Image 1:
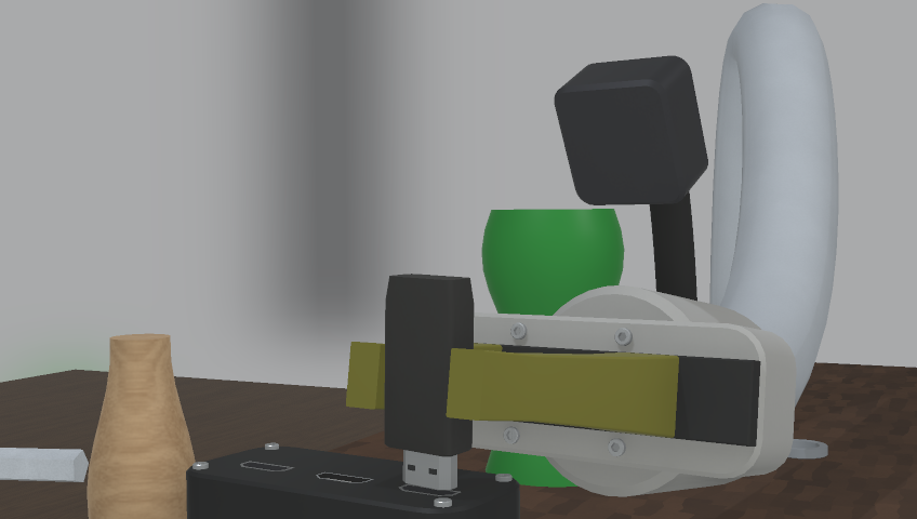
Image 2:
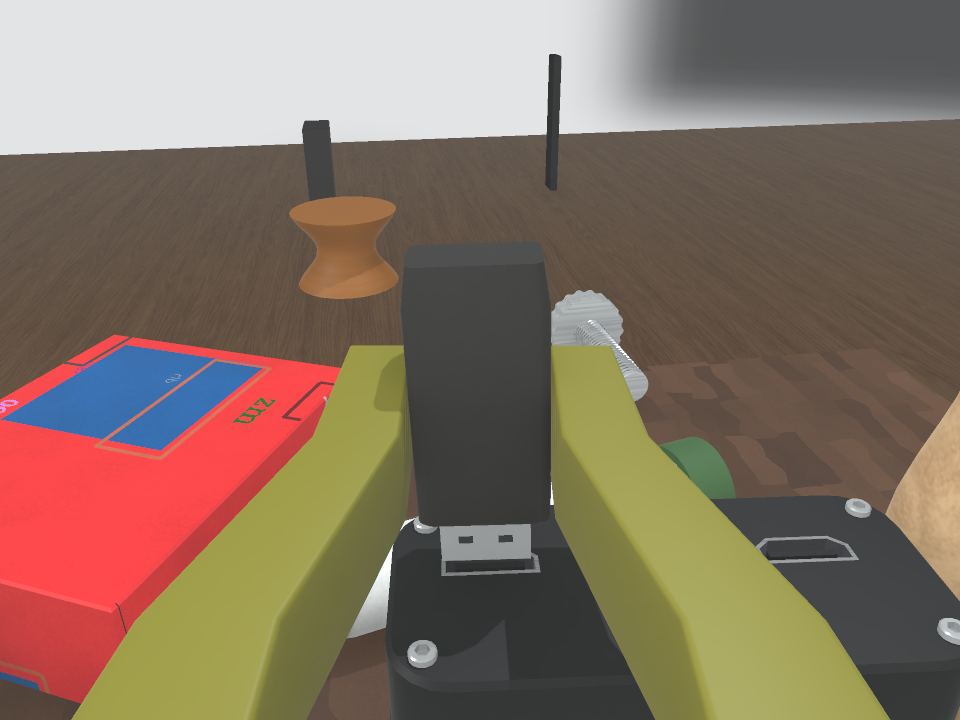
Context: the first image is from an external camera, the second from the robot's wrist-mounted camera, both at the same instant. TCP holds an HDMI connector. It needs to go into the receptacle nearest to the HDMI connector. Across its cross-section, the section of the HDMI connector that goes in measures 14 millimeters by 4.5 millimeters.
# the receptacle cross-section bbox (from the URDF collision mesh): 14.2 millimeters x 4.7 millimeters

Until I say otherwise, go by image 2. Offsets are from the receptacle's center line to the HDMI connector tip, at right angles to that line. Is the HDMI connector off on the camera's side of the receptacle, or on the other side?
the other side

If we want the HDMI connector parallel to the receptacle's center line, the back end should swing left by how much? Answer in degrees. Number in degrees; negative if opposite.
-2

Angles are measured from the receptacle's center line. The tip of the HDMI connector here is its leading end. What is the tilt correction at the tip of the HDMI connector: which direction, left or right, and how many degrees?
Left, 2°

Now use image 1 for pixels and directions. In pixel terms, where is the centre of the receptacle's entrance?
(427, 490)

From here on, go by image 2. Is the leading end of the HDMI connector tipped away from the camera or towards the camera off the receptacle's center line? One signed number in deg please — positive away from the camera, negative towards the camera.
-1

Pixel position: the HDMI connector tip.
(486, 551)

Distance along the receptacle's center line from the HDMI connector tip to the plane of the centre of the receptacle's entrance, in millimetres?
1.5 mm

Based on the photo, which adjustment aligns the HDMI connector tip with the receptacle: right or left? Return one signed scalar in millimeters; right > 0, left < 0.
0.5

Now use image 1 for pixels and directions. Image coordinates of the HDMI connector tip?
(427, 485)

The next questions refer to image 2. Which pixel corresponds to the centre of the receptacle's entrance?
(489, 561)

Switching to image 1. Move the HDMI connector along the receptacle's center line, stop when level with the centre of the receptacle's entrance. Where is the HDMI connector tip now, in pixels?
(427, 491)

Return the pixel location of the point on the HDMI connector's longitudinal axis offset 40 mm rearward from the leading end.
(429, 318)

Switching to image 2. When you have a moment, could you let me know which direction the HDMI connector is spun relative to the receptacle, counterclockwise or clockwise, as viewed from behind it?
Clockwise

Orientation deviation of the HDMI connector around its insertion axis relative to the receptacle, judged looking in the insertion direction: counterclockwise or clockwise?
clockwise

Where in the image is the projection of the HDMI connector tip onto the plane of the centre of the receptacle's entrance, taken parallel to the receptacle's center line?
(486, 558)

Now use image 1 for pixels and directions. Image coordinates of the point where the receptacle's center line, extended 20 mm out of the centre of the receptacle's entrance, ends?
(426, 407)

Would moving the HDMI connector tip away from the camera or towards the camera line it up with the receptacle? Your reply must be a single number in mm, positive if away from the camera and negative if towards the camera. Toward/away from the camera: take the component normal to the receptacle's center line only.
0.8

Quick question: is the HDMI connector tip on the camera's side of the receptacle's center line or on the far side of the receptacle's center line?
Camera's side
